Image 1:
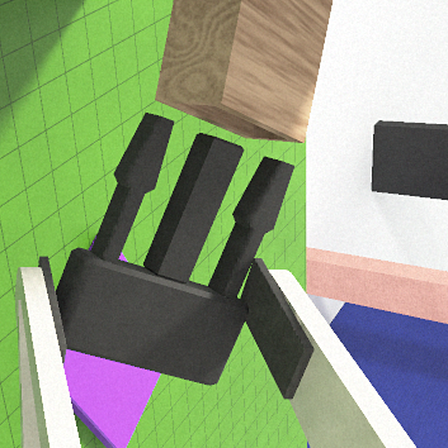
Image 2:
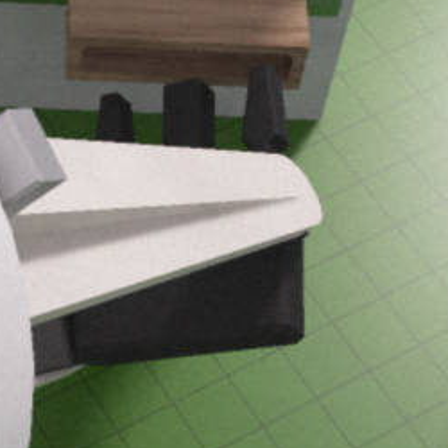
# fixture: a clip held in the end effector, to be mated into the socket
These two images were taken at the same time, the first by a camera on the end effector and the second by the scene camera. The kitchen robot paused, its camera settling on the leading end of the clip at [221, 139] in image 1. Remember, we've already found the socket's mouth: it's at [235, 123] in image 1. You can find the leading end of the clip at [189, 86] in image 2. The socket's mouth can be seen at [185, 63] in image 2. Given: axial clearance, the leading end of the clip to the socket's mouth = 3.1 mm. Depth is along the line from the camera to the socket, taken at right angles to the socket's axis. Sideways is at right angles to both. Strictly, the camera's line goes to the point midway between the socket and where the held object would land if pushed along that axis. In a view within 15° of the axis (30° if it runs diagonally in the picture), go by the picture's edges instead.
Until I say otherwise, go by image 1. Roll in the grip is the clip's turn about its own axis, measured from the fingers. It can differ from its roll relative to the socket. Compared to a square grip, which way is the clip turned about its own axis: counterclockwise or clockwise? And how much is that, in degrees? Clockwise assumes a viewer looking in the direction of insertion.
clockwise, 12°
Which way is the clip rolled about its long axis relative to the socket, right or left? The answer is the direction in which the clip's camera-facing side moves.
left
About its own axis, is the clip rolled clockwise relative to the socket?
no
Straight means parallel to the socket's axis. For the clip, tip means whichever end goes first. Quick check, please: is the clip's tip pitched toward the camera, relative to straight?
Yes
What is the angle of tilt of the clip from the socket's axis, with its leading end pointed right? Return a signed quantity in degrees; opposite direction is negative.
11
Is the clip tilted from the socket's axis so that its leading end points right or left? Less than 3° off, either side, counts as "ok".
right
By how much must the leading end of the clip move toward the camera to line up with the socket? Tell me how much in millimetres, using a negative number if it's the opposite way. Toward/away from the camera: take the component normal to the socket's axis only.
1.7
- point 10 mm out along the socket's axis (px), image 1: [225, 175]
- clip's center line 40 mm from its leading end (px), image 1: [142, 327]
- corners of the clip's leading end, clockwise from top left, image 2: [99, 95], [268, 63], [281, 78], [115, 108]
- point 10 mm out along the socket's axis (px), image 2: [187, 110]
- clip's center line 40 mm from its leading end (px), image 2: [185, 307]
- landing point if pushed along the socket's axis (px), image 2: [188, 72]
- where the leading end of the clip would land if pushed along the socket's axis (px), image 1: [224, 123]
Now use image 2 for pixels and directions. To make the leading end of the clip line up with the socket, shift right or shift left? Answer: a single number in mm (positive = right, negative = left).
-0.4
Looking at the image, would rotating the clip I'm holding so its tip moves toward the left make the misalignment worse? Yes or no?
No
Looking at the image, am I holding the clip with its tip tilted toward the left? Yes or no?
No
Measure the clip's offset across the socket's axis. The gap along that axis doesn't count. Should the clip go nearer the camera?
Yes
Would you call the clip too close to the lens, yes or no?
No
